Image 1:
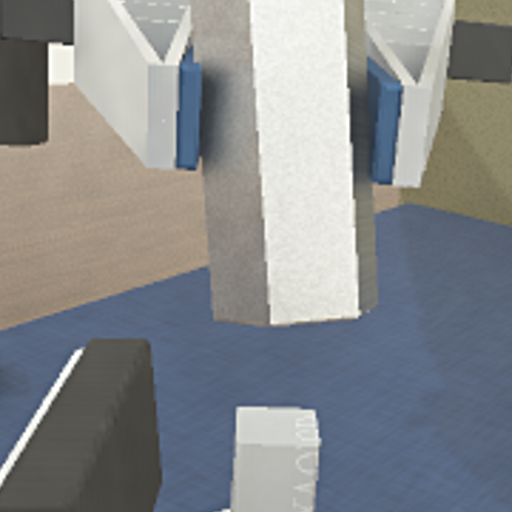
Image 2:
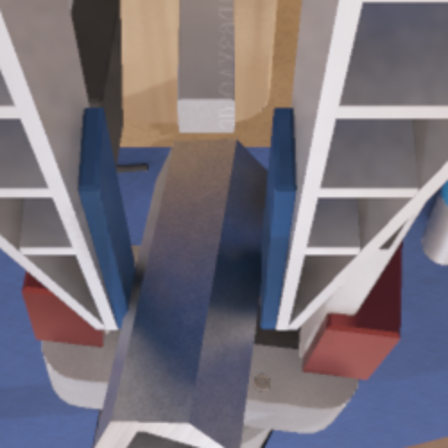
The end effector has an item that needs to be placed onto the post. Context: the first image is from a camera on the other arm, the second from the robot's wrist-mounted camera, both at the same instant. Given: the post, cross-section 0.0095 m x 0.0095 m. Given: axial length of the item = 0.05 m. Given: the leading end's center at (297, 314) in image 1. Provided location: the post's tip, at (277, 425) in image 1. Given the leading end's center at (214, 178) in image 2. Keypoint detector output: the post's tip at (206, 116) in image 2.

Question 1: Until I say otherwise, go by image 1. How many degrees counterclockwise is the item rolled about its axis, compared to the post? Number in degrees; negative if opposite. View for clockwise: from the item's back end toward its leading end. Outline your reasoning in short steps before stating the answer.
Across its leading end, its midline runs from (229, 315) to (369, 313)
Matched to the post, that would run from (224, 319) to (370, 309)
So it's rolled about 20° clockwise
Answer: -20
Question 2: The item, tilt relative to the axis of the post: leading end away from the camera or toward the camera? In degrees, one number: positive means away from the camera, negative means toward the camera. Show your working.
If it were straight, the item would be seen about 70° from end-on
It's seen about 83° from end-on
Its back end leans 83 - 70 = 13° away from the camera, so its leading end points toward the camera
Answer: -13
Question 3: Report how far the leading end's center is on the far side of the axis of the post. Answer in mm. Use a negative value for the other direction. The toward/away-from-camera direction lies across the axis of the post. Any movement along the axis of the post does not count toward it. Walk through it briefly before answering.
Image 1: leading end at (297, 314), post at (277, 425)
Image 2: leading end at (214, 178), post at (206, 116)
Let g be the gap along the axis, d the offset away from image 1's camera, and s the offset to the right in image 1
s ≈ 1.3 mm
In image 1 it looks 12.8 mm out along the axis: 0.89 g + 0.46 d = 12.8
In image 2 it looks 9.6 mm out along the axis: 0.82 g - 0.57 d + 0.03 s = 9.6
Solving: g = 13.2 mm, d = 2.2 mm
Answer: +2.2
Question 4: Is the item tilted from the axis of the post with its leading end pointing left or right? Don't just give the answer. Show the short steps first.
Leading end at (297, 314)
30 mm back along its center line: (281, 43)
If it were straight, that would be at (320, 41)
The difference has a component of 40.0 px left
At about 9.44 px/mm, that's 40.0 / 9.44 = 4.2 mm
Its back end leans asin(4.2 / 30) = 8° that way, so its leading end points right
Answer: Right
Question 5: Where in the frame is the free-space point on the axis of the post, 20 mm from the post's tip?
(290, 262)
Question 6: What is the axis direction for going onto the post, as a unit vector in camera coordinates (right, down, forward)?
[-0.09, 0.92, 0.37]
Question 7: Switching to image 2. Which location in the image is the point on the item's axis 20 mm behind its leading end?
(197, 274)
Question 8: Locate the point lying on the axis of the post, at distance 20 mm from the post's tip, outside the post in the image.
(205, 221)
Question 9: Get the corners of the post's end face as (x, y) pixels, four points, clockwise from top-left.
(176, 99), (234, 99), (234, 132), (179, 132)
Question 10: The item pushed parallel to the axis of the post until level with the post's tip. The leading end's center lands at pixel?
(215, 109)
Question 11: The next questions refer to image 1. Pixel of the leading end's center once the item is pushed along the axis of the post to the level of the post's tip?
(289, 418)
